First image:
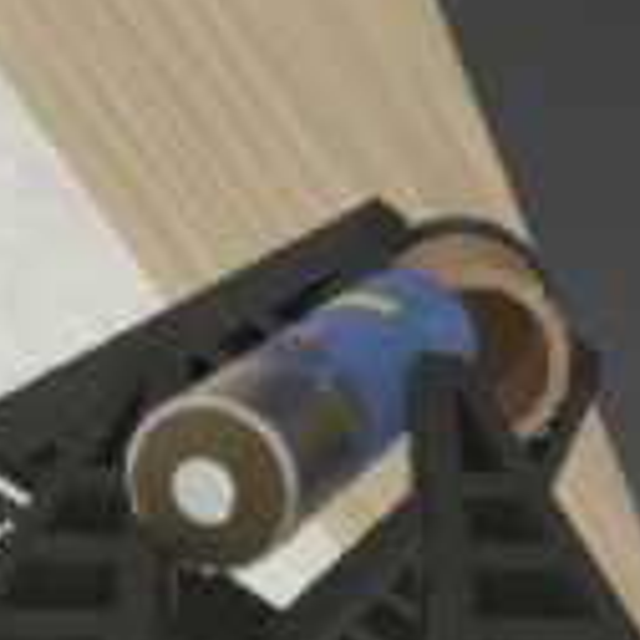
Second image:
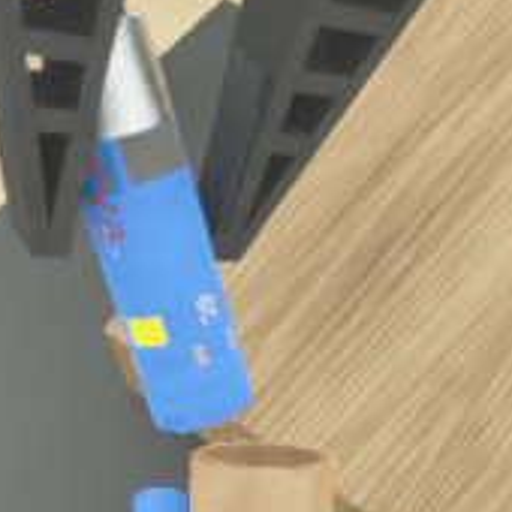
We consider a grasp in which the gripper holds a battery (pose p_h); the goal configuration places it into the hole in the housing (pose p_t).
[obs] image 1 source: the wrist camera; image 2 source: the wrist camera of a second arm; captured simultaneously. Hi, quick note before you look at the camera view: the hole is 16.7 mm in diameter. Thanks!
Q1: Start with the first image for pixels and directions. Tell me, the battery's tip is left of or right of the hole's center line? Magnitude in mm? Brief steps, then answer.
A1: Leading end at [407, 337], hole at [472, 362]
Gap along the axis ≈ 6.0 mm
Pushed straight in, it lands at [404, 323]
Its miss has a component of 69.0 px left
Scale that way ≈ 9.47 px/mm
Offset = 69.0 / 9.47 = 7.3 mm
Final answer: Left, 7.3 mm
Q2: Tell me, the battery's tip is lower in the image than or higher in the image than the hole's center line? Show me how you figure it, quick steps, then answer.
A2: Leading end at [407, 337], hole at [472, 362]
Gap along the axis ≈ 6.0 mm
Pushed straight in, it lands at [404, 323]
Its miss has a component of 38.9 px up in the image
Scale that way ≈ 9.19 px/mm
Offset = 38.9 / 9.19 = 4.2 mm
Final answer: Higher
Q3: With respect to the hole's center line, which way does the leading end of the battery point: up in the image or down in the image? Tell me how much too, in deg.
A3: 0°
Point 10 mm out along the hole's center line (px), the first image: [481, 388]
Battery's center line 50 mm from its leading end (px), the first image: [208, 488]
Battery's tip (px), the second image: [204, 411]
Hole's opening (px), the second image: [263, 454]
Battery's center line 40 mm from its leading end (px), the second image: [112, 113]
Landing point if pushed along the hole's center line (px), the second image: [204, 453]
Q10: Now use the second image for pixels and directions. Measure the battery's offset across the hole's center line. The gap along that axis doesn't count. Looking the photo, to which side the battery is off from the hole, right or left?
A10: Left
